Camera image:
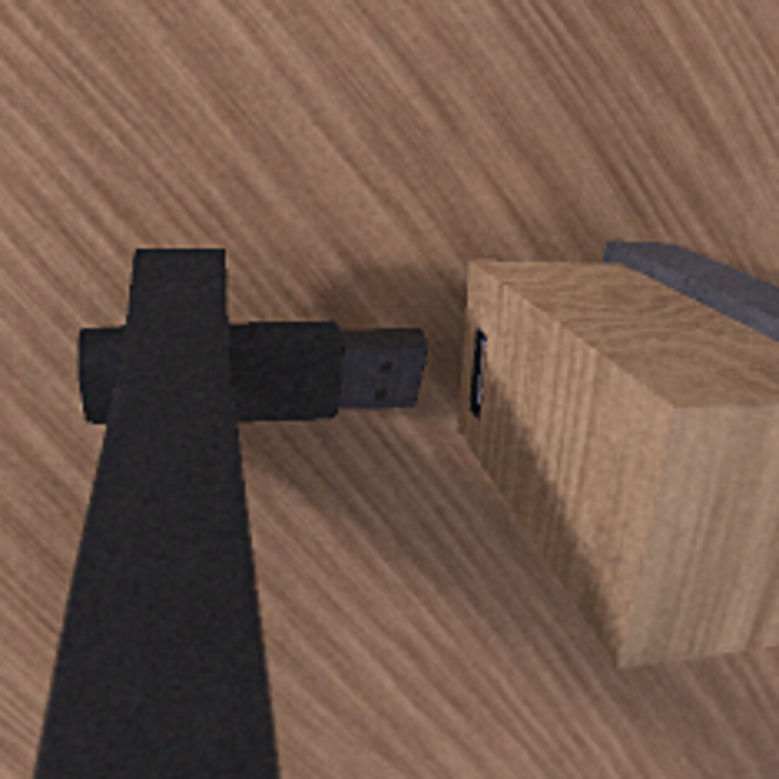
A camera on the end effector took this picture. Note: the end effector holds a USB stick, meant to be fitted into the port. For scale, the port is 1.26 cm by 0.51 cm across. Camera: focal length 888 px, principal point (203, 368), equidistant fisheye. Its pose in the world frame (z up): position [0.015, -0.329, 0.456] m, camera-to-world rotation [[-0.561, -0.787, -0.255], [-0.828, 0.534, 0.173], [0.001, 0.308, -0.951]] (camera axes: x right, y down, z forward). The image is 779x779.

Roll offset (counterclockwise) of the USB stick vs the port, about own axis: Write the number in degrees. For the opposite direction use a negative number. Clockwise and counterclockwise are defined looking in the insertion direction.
-27
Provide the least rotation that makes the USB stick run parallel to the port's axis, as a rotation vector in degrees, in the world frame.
[0, 0, -1]
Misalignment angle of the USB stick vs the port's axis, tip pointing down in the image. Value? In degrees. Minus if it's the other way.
-1
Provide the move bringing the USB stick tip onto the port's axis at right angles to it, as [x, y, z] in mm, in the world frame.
[-1.0, 0.7, -1.0]
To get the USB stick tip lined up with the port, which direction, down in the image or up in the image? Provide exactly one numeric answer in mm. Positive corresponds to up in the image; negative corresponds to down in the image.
-1
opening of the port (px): (478, 374)
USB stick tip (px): (419, 368)
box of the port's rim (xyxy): [469, 328, 486, 420]
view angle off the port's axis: 72 degrees
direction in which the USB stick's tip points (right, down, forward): [1.00, -0.02, 0.00]
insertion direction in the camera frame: [1.00, -0.01, 0.00]
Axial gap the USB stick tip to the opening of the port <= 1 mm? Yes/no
no
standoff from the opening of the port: 9 mm
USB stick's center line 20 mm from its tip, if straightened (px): (280, 369)
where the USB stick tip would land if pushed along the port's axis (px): (480, 368)
